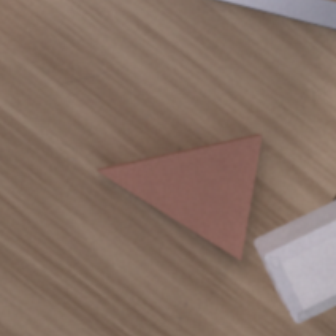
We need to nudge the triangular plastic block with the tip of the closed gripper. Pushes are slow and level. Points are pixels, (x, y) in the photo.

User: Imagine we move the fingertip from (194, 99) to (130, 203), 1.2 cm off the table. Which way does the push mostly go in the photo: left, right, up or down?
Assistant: down

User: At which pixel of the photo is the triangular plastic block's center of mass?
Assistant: (199, 187)

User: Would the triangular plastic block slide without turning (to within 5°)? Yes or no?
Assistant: No
